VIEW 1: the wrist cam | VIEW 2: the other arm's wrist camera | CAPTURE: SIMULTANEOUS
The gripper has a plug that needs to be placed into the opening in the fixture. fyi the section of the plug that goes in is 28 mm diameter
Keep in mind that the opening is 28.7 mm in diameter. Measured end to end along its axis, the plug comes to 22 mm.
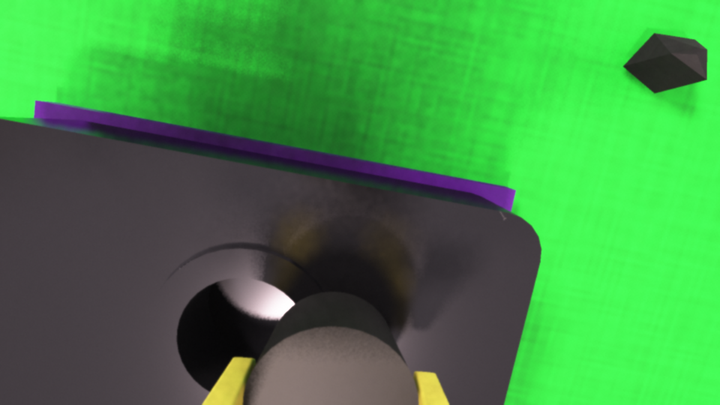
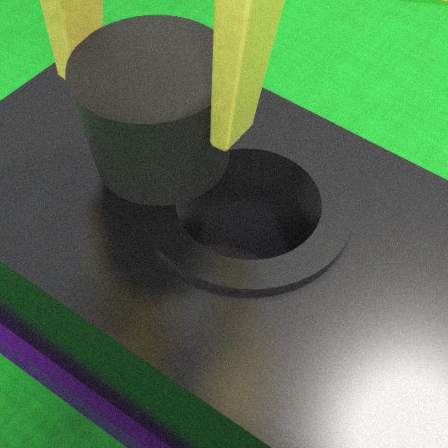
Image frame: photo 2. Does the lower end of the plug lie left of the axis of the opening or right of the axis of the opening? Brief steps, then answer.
Leading end at (163,155), opening at (249,200)
Gap along the axis ≈ 2.1 mm
Pushed straight in, it lands at (163,163)
Its miss has a component of 85.4 px left
Scale that way ≈ 5.03 px/mm
Offset = 85.4 / 5.03 = 17.0 mm
Final answer: left
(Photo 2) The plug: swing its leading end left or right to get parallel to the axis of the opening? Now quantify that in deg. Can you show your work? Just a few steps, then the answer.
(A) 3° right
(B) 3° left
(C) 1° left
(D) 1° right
Leading end at (163,155)
20 mm back along its center line: (152,76)
If it were straight, that would be at (157,76)
The difference has a component of 5.0 px left
At about 5.66 px/mm, that's 5.0 / 5.66 = 0.9 mm
Its back end leans asin(0.9 / 20) = 3° that way, so its leading end points right
Final answer: B
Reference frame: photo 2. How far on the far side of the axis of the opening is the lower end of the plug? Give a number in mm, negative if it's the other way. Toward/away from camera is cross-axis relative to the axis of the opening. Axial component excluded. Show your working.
Photo 2: leading end at (163,155), opening at (249,200)
Photo 1: leading end at (332,351), opening at (242,340)
Let g be the gap along the axis, d the offset away from photo 2's camera, and s the offset to the right in photo 2
s ≈ -17.0 mm
In photo 2 it looks 7.8 mm out along the axis: 0.65 g + 0.75 d + 0.07 s = 7.8
In photo 1 it looks 17.9 mm across the axis (right is positive): 0.82 d - 0.57 s = 17.9
Solving: g = 2.3 mm, d = 10.0 mm
Final answer: 10.0
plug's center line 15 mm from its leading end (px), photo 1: (331,387)
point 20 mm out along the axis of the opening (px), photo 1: (215,391)
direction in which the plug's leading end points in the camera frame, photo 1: [-0.05, -0.14, 0.99]
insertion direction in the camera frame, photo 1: [-0.01, -0.16, 0.99]
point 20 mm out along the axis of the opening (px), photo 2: (254,125)
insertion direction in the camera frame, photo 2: [-0.05, 0.60, 0.80]
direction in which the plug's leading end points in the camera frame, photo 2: [-0.01, 0.60, 0.80]
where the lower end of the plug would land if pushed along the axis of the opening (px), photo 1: (332,346)
